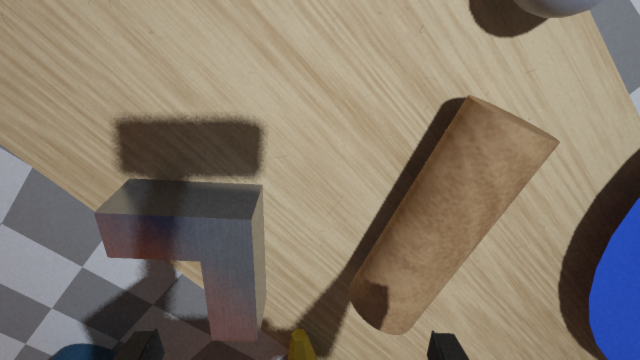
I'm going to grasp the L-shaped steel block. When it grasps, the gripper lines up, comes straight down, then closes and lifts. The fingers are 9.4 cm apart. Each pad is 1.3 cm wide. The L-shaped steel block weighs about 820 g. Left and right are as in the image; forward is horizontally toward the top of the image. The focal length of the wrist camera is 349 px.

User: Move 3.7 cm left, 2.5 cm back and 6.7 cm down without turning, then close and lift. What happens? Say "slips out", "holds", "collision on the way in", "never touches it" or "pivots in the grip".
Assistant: holds

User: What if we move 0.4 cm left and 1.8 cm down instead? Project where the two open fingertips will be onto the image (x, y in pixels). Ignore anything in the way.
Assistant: (168, 300) and (406, 302)

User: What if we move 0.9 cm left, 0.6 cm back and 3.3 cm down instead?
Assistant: (173, 285) and (386, 286)
